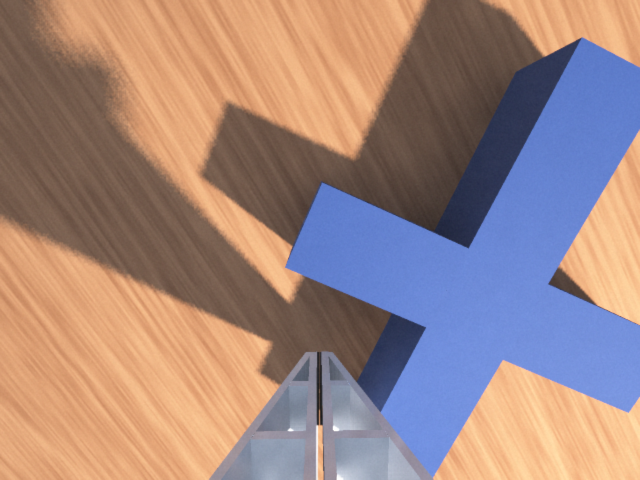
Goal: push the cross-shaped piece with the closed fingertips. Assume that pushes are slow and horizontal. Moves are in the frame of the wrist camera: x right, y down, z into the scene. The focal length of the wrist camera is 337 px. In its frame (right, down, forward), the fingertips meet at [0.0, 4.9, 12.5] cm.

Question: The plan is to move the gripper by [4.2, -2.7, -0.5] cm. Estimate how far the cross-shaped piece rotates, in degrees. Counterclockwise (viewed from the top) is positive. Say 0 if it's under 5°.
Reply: 0
